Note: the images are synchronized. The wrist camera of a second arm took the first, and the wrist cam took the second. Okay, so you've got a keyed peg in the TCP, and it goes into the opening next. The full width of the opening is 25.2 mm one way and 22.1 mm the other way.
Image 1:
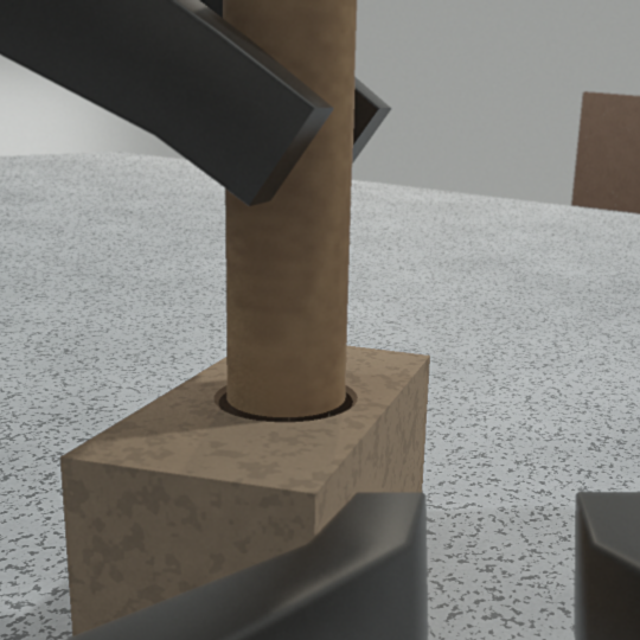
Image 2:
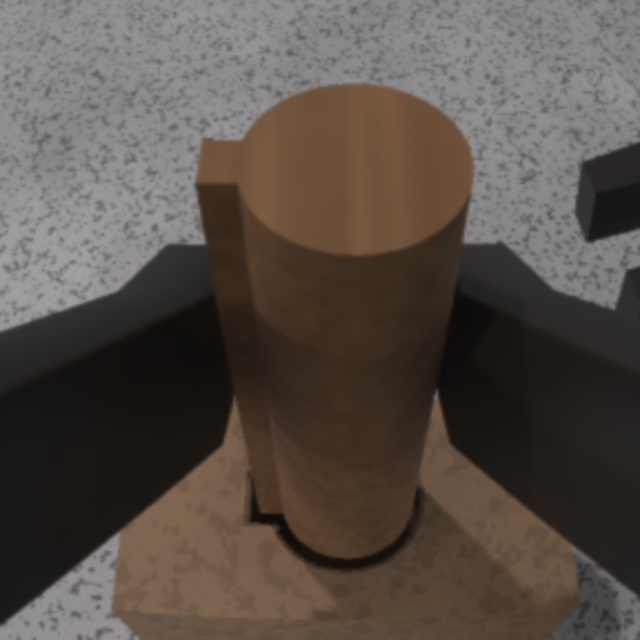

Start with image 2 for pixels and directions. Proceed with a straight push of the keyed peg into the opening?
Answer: Yes. It's lined up and straight, so slide it straight in.
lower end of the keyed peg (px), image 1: [287, 396]
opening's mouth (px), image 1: [287, 396]
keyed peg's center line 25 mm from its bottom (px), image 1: [288, 250]
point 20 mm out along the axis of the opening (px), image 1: [288, 281]
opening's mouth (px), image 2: [345, 499]
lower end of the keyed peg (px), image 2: [347, 498]
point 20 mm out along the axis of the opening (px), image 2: [346, 442]
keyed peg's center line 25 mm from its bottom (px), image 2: [349, 424]
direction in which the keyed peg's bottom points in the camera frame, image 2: [0.00, 0.74, 0.67]
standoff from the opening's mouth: 0.2 mm
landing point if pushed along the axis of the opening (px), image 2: [347, 498]
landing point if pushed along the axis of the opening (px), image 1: [287, 397]
